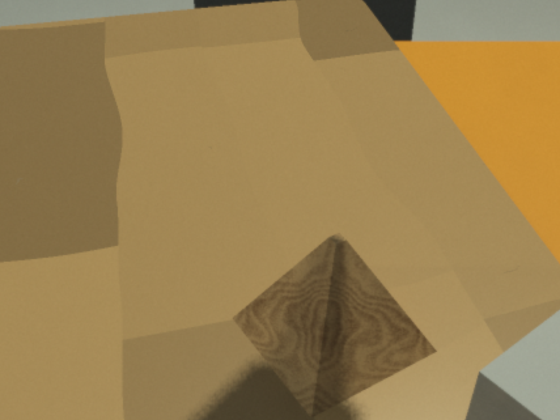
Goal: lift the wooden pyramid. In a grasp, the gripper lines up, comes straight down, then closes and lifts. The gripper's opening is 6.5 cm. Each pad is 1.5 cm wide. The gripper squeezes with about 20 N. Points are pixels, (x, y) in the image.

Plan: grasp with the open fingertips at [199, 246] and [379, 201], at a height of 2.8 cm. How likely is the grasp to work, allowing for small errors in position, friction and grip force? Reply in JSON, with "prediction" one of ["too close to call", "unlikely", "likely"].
{"prediction": "unlikely"}
